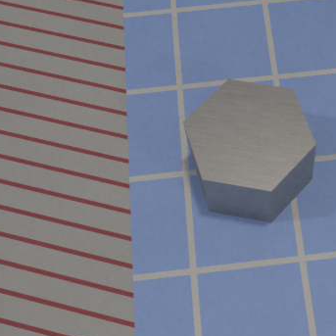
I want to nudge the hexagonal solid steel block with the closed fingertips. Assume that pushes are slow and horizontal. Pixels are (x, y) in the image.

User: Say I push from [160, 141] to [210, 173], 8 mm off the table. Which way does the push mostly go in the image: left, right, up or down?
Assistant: right

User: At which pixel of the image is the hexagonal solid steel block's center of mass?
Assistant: [250, 151]

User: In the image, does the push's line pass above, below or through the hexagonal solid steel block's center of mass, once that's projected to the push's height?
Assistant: Below it

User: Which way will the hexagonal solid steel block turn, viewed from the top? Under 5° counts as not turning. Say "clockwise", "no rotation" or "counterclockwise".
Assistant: counterclockwise
